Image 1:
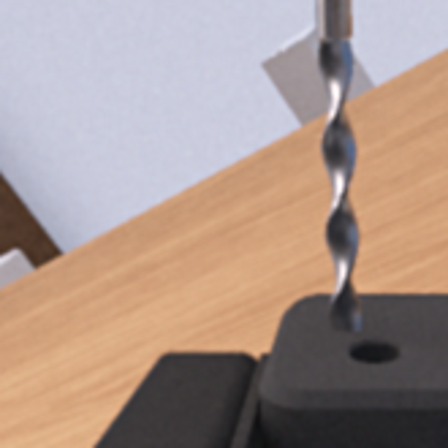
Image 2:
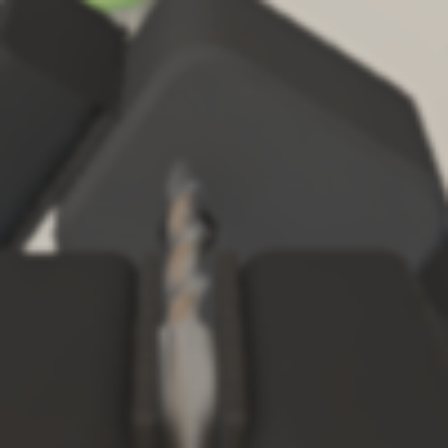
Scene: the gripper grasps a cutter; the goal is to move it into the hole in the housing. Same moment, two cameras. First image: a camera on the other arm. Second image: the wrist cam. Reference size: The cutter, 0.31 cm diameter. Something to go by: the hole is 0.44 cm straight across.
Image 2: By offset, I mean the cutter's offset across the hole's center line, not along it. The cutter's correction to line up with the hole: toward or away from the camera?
Away
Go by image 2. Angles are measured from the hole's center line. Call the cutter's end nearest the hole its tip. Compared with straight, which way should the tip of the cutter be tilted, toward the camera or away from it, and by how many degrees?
Toward the camera, 1.7°
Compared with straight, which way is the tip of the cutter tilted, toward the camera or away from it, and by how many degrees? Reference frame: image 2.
Away from the camera, 1.7°
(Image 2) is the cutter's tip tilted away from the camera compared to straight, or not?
yes
